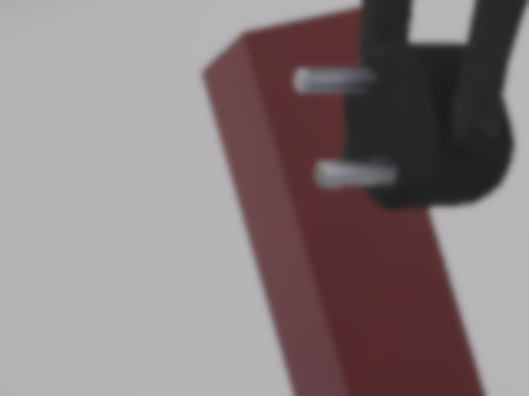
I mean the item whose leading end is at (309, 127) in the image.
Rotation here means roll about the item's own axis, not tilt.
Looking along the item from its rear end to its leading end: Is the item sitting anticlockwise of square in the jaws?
no
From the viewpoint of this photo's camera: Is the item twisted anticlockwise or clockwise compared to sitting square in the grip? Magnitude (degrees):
anticlockwise, 13°
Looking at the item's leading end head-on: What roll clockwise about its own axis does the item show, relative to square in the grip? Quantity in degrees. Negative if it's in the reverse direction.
-13
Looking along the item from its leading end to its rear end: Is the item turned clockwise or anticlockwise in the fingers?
anticlockwise
